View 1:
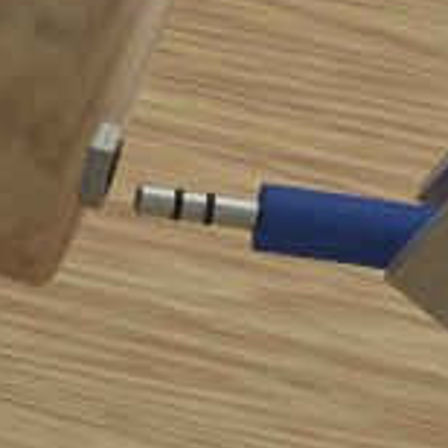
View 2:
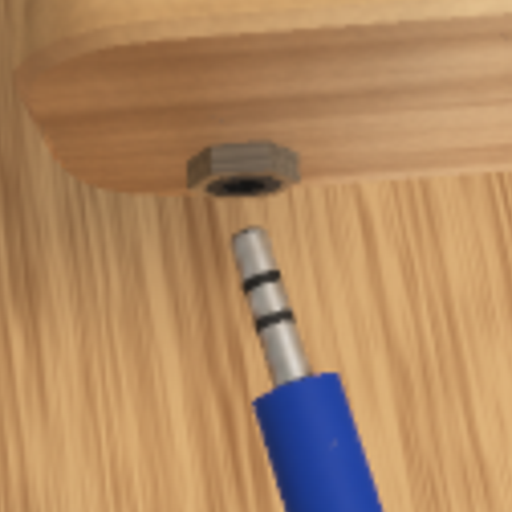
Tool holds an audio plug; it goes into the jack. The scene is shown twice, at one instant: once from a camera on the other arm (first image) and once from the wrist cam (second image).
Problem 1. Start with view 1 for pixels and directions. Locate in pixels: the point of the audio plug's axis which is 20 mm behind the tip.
(311, 224)
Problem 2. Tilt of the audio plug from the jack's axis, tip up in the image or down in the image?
down
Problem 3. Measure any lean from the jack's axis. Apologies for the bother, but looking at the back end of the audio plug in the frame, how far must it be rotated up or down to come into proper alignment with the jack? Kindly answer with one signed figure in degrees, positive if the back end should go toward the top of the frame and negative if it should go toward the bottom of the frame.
-9.0°
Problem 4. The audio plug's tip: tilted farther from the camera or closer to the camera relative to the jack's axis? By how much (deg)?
10.7 deg closer
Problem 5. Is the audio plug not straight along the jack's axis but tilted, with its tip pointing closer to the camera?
yes
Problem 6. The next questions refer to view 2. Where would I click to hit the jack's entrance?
(244, 186)
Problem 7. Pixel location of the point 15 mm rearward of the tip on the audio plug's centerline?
(299, 400)
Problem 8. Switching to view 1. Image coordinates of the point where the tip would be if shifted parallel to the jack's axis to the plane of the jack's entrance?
(107, 190)
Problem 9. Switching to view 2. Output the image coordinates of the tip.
(246, 232)
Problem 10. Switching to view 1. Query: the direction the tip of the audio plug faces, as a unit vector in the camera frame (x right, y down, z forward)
[-0.99, -0.14, -0.01]
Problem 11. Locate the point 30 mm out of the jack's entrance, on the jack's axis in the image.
(374, 251)
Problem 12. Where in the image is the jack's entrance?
(112, 169)
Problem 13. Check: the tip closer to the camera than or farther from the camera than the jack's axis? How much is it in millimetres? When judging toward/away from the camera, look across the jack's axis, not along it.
2 mm farther
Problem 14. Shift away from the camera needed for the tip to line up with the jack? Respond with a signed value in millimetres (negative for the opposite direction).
-2
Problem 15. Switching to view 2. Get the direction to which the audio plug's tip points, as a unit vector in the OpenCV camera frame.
[-0.31, -0.86, 0.40]
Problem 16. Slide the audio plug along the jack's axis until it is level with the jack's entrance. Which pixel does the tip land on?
(243, 195)
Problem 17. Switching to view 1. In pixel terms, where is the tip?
(135, 198)
